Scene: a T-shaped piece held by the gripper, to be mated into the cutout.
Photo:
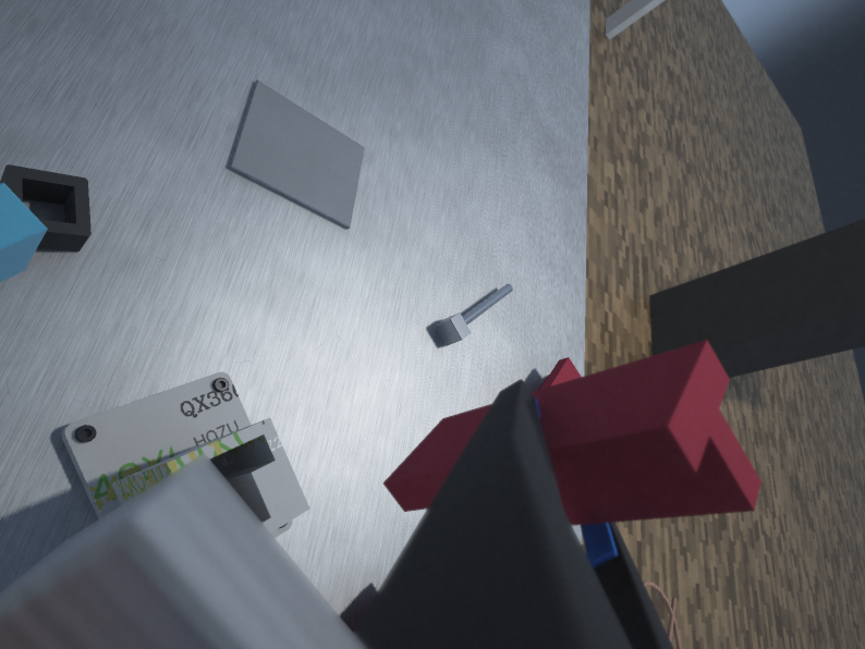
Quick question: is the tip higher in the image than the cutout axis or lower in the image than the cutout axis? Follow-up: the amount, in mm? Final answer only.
Lower, 10.5 mm
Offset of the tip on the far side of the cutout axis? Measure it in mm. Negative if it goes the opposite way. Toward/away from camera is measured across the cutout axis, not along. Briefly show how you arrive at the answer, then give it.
Tip at (442, 486), cutout at (243, 487)
Gap along the axis ≈ 77.5 mm
Pushed straight in, it lands at (295, 510)
Its miss has a component of 49.5 px farther from the camera
Scale that way ≈ 2.96 px/mm
Offset = 49.5 / 2.96 = 16.7 mm
Answer: 16.7
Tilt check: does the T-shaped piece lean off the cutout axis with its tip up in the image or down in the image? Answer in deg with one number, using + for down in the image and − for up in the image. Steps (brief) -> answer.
Tip at (442, 486)
50 mm back along its center line: (597, 460)
If it were straight, that would be at (603, 461)
The difference has a component of 2.4 px up in the image
At about 5.12 px/mm, that's 2.4 / 5.12 = 0.5 mm
Its back end leans asin(0.5 / 50) = 1° that way, so its tip points down in the image
Answer: 1
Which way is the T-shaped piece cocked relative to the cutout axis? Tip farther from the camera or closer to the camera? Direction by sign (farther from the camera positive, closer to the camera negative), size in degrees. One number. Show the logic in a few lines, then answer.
Tip at (442, 486)
50 mm back along its center line: (597, 460)
If it were straight, that would be at (603, 461)
The difference has a component of 5.4 px closer to the camera
At about 2.79 px/mm, that's 5.4 / 2.79 = 1.9 mm
Its back end leans asin(1.9 / 50) = 2° that way, so its tip points farther from the camera
Answer: 2
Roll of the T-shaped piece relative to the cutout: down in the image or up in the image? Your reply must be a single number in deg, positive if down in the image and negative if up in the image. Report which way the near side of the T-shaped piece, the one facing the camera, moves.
14
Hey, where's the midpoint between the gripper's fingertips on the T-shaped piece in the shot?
(557, 453)
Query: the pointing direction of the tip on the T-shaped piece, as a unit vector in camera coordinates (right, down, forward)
[-0.69, 0.29, 0.66]
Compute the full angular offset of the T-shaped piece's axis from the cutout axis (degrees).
2°
